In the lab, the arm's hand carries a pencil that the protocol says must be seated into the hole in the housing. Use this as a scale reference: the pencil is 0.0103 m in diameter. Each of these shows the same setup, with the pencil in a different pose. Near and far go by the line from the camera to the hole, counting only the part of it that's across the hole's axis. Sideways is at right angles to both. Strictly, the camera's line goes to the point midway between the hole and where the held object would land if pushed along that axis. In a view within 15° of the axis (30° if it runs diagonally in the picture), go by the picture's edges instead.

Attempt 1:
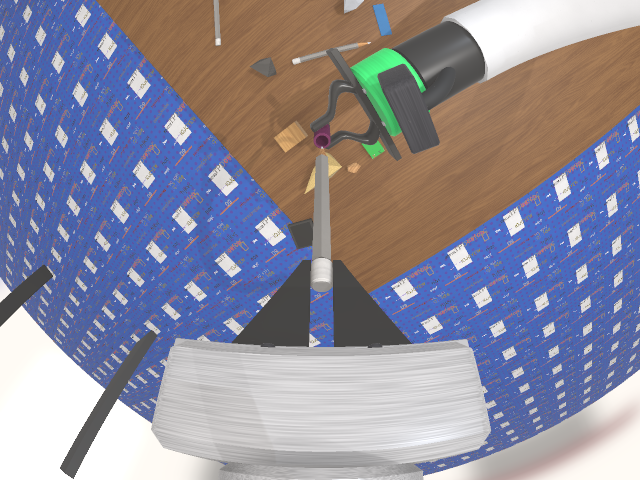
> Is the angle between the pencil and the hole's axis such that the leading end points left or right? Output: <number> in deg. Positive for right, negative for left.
0

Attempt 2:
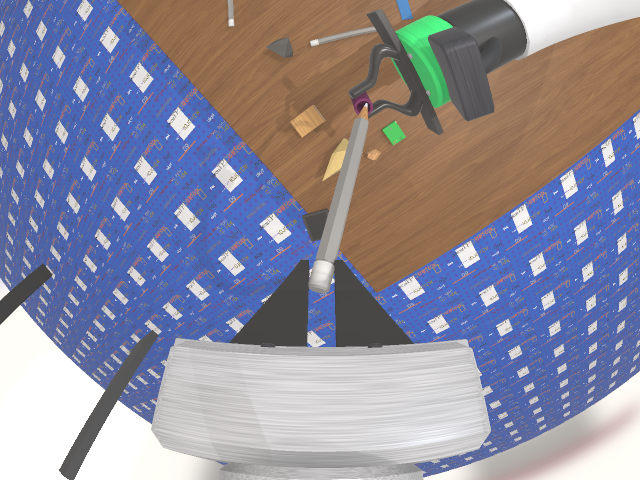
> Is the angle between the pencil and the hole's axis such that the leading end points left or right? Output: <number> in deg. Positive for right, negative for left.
21

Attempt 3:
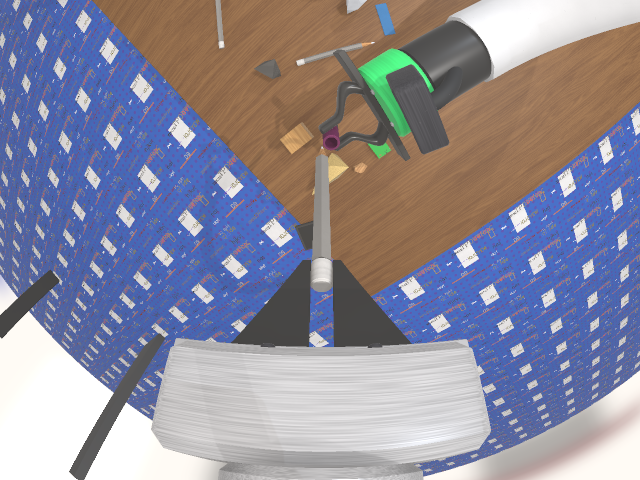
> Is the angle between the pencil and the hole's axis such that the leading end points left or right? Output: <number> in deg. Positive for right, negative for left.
0

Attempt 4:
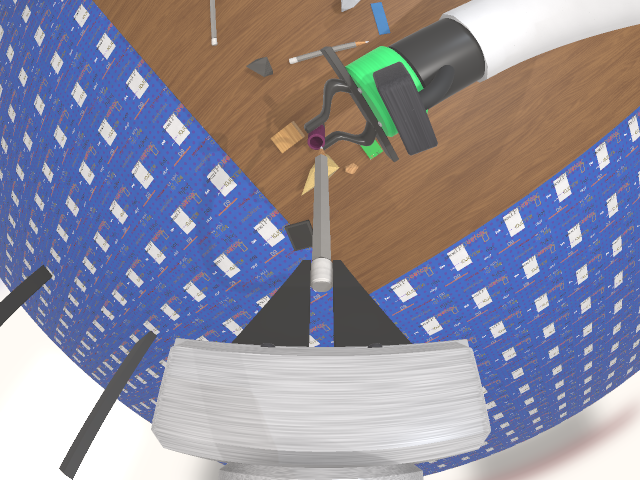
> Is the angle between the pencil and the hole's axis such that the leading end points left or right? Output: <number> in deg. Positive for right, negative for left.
0

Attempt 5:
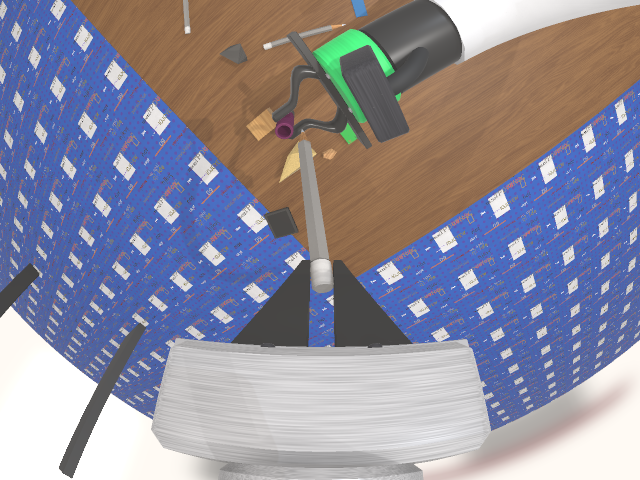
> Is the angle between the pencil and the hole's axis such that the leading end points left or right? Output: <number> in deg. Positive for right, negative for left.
-4
